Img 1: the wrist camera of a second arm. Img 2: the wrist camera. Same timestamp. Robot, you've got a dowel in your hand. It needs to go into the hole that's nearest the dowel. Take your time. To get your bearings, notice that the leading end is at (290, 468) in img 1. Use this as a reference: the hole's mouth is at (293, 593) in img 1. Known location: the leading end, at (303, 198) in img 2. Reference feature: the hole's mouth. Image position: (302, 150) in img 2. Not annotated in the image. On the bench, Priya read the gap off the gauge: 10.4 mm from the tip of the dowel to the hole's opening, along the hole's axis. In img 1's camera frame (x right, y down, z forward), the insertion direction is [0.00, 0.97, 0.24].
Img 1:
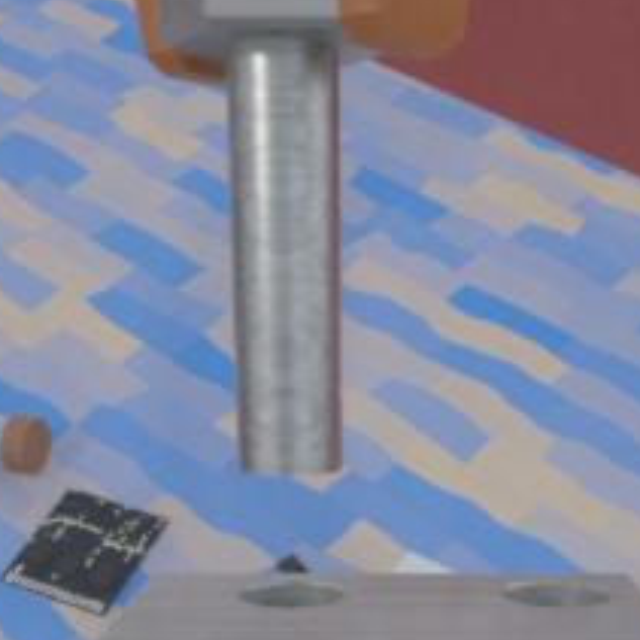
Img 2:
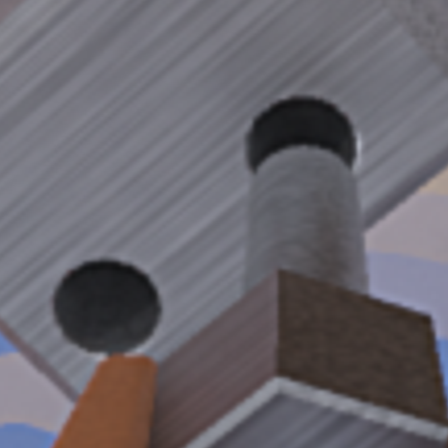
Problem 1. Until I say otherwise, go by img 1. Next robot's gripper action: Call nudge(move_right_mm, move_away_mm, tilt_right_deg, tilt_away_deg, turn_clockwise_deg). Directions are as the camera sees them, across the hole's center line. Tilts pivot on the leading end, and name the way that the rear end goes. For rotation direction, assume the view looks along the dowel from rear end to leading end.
nudge(0.0, 0.0, 0, 0, 0)
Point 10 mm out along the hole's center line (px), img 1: (290, 473)
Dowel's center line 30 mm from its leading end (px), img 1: (282, 66)
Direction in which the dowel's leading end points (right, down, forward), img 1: [0.00, 0.97, 0.25]
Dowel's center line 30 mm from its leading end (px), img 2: (308, 394)
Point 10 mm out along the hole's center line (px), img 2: (303, 196)
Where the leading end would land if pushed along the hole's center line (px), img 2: (302, 149)
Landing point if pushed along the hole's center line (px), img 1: (292, 593)
